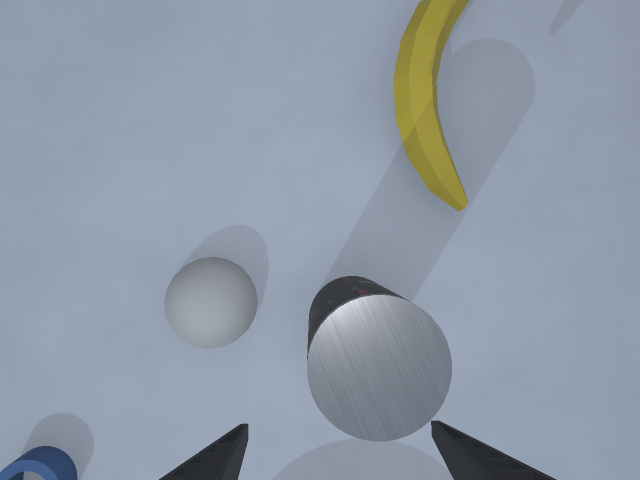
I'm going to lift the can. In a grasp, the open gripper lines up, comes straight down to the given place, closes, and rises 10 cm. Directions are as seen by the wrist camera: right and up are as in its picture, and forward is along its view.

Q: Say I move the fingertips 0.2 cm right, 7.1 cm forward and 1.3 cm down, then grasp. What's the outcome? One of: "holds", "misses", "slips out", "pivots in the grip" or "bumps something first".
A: bumps something first
